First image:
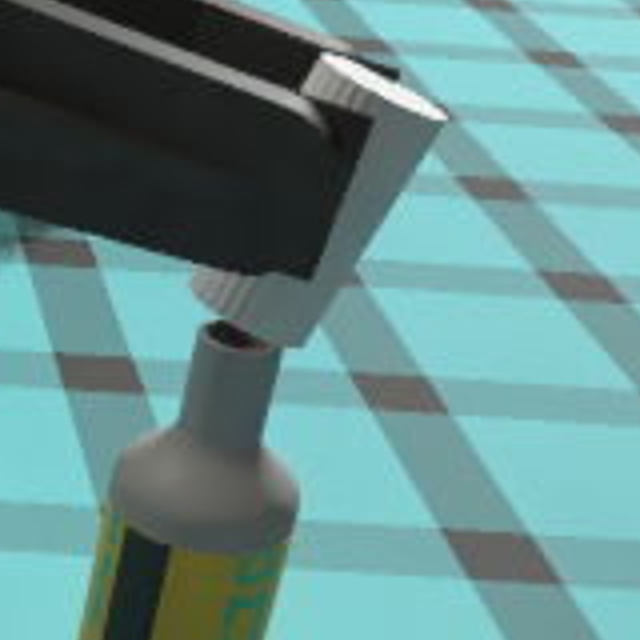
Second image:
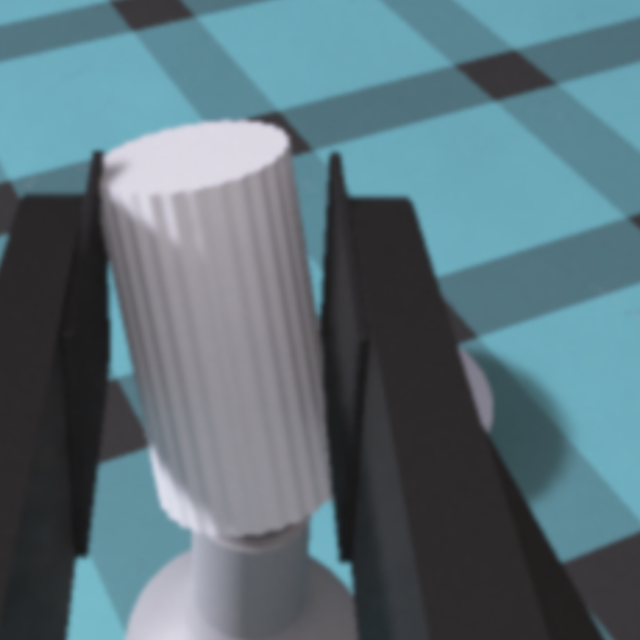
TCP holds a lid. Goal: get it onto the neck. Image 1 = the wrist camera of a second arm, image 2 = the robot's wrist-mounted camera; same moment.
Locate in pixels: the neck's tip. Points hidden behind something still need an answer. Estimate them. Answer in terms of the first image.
(241, 334)

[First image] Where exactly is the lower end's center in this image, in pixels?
(246, 313)

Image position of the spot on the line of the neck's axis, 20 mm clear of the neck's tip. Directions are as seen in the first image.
(280, 171)

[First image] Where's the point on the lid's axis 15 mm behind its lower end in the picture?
(316, 199)

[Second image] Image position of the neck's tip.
(251, 500)

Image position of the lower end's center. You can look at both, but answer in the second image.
(250, 480)

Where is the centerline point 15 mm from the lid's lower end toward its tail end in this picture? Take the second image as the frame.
(219, 318)

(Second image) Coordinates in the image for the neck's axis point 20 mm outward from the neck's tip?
(255, 325)

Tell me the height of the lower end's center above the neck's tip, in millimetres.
2.7

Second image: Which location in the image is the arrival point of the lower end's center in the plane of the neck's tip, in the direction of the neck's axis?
(249, 501)

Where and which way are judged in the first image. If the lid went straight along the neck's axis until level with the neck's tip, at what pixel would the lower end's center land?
(241, 334)

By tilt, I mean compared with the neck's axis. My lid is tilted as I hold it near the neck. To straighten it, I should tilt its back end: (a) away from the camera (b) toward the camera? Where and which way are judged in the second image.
b

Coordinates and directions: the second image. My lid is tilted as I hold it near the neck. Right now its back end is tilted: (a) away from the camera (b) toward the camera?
a

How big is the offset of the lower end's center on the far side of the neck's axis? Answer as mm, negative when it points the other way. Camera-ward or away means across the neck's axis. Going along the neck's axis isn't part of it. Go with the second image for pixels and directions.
-0.1
